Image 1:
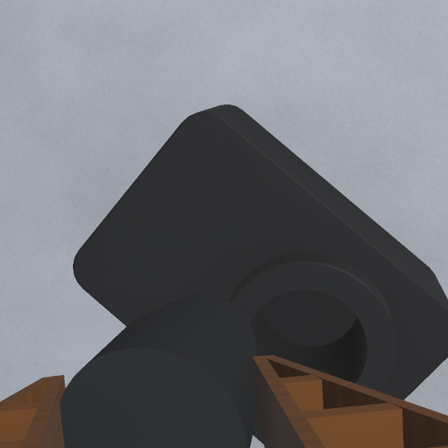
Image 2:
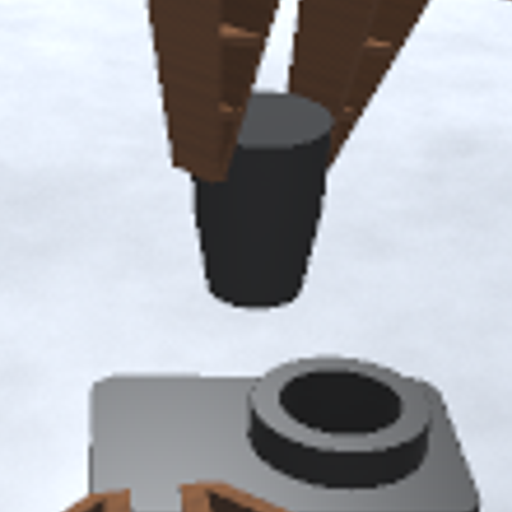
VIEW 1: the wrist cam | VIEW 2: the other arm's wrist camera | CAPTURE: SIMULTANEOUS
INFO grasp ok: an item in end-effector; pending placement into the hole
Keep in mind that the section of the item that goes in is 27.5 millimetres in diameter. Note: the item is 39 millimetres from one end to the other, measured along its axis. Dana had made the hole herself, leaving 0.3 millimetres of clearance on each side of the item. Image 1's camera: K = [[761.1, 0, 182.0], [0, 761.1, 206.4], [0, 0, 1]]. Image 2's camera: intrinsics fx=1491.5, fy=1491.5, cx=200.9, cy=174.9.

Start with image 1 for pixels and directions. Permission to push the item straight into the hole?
No. Tilt the item's back end 2 deg right, pivoting on its leading end. Move the item 21.1 mm right and 6.5 mm to the far side. Then guide it straight in.
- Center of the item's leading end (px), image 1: (203, 344)
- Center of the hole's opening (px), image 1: (305, 347)
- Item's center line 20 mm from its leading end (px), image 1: (179, 387)
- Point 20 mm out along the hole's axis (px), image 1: (302, 381)
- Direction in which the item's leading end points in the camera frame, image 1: [0.23, -0.19, 0.95]
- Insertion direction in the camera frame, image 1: [0.19, -0.17, 0.97]
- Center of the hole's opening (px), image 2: (340, 401)
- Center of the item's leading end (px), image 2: (254, 284)
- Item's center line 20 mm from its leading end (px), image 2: (257, 202)
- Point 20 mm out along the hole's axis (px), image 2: (347, 324)
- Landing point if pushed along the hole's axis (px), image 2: (247, 409)
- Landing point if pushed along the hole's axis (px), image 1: (224, 298)

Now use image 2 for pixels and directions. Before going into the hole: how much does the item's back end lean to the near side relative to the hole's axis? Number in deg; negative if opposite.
3
